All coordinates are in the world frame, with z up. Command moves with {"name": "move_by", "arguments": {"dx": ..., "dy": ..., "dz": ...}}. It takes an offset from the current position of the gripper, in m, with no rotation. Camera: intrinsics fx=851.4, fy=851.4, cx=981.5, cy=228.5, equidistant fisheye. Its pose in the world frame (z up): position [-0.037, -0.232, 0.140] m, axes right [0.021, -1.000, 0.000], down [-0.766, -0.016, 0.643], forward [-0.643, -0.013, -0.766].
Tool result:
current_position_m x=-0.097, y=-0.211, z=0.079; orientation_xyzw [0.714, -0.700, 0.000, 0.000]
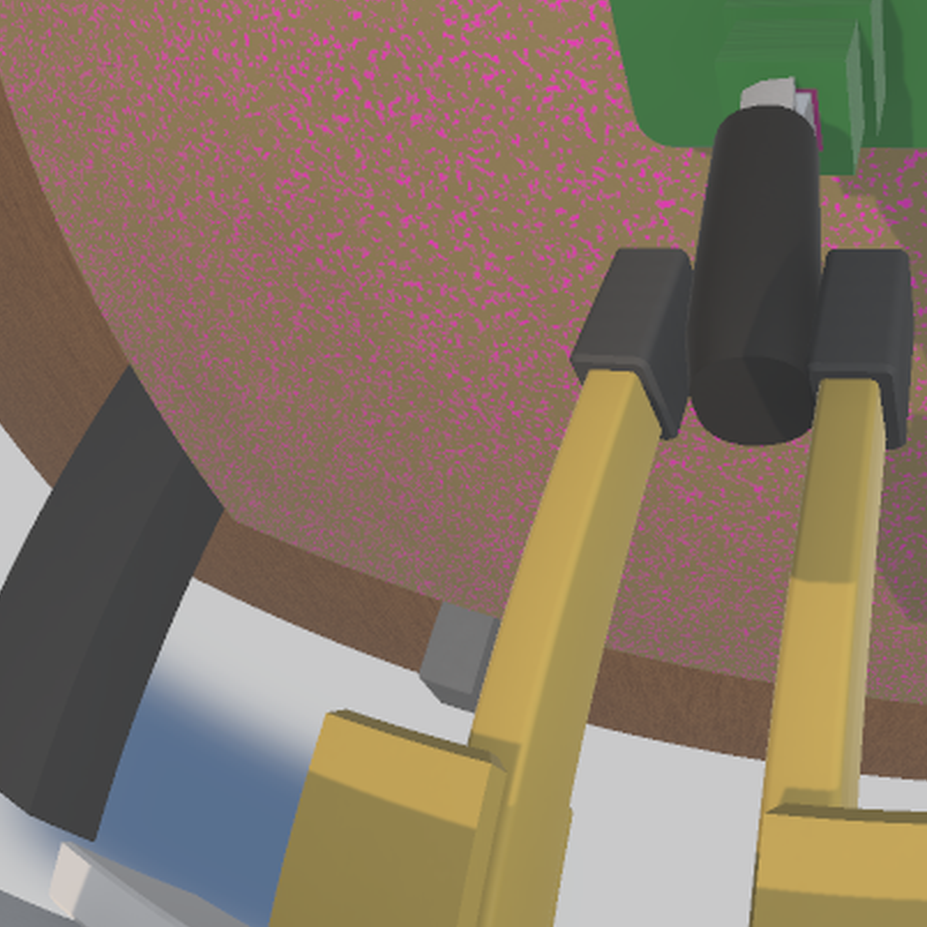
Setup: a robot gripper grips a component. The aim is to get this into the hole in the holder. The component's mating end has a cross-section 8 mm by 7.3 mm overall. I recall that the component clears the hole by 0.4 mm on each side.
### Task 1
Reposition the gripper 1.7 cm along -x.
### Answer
{"name": "move_by", "arguments": {"dx": -0.017, "dy": 0.000, "dz": 0.000}}

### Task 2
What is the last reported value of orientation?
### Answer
[0.714, -0.700, 0.000, 0.000]
